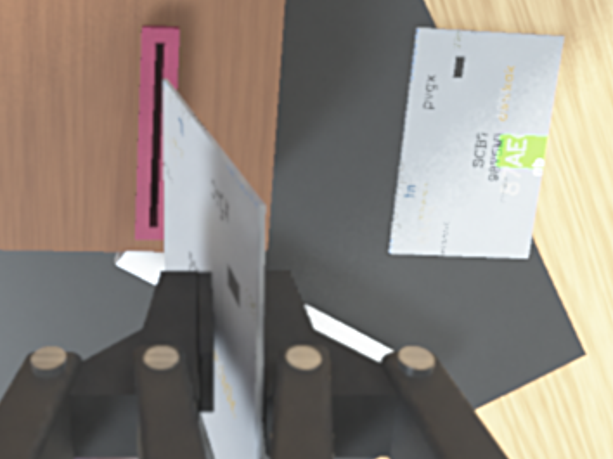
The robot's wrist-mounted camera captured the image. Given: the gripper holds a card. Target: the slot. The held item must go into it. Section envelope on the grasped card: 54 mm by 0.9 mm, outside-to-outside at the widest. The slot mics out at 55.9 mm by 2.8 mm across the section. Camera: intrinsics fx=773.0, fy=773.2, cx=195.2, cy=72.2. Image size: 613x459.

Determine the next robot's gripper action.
Swing the card's rear end 7° left, pivoting on its tip. Roll it 2° clockwise, as seen from its rear end. Shift the card 0.18 cm left and 0.09 cm closer to the camera. Then push it straight in.
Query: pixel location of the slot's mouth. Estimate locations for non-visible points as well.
(156, 137)
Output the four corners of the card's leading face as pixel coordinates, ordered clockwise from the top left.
(163, 84), (167, 84), (168, 289), (164, 290)
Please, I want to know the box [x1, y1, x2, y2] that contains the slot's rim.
[148, 42, 165, 227]
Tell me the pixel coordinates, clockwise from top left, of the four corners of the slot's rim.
(155, 42), (165, 42), (157, 227), (148, 227)
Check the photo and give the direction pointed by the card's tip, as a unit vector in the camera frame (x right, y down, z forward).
[-0.18, -0.18, 0.97]
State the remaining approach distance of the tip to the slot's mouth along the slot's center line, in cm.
4.10 cm
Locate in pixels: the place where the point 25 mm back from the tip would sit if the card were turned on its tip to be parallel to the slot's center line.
(168, 232)
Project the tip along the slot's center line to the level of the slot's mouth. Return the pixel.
(162, 140)
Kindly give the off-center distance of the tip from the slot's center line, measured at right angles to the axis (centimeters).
0.20
